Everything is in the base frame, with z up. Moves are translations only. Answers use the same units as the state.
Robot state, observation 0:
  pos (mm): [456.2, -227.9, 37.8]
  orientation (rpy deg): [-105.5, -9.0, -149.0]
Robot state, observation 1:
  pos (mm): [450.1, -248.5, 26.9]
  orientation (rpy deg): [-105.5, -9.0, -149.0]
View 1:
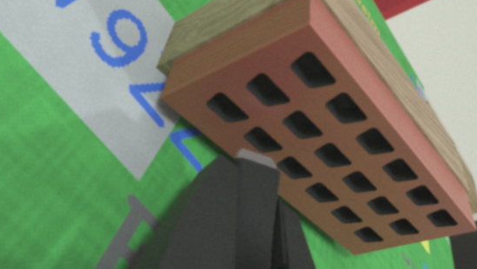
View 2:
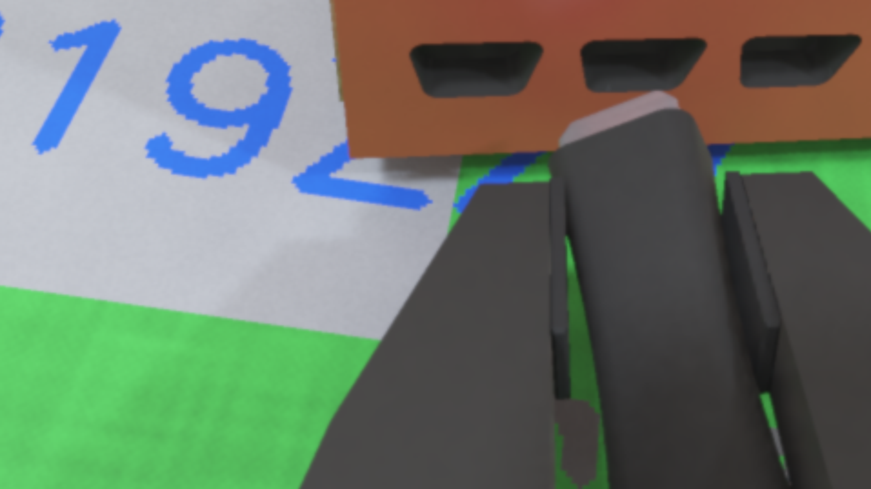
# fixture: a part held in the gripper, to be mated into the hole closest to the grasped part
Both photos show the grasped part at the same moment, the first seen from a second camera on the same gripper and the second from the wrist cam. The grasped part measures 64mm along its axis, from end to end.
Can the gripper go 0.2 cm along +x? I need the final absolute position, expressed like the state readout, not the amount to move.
[452.1, -248.5, 26.9]

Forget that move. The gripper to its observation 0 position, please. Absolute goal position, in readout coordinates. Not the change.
[456.2, -227.9, 37.8]
